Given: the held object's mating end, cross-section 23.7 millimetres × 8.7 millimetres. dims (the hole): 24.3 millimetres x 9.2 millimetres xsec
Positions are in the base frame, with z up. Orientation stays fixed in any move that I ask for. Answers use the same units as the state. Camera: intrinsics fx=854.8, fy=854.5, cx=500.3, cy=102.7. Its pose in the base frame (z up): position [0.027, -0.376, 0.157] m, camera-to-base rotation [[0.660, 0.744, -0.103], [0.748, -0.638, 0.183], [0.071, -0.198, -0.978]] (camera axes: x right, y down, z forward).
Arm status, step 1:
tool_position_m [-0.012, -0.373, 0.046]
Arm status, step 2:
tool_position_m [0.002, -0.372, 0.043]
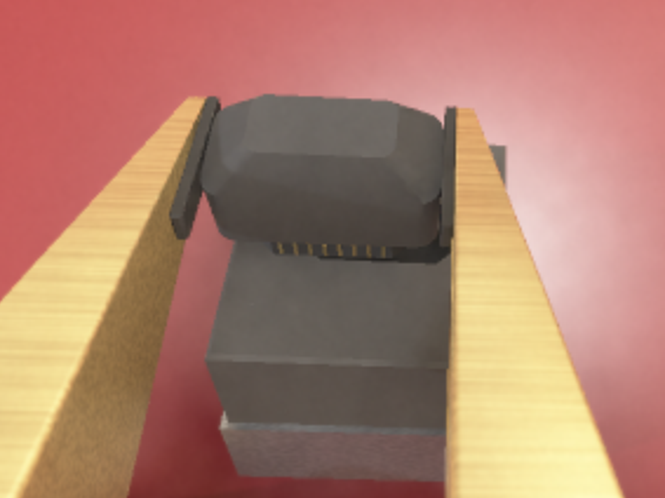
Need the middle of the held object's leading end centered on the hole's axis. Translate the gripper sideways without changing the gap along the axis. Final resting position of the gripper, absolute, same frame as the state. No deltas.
[0.006, -0.367, 0.043]
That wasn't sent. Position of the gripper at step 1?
[-0.012, -0.373, 0.046]
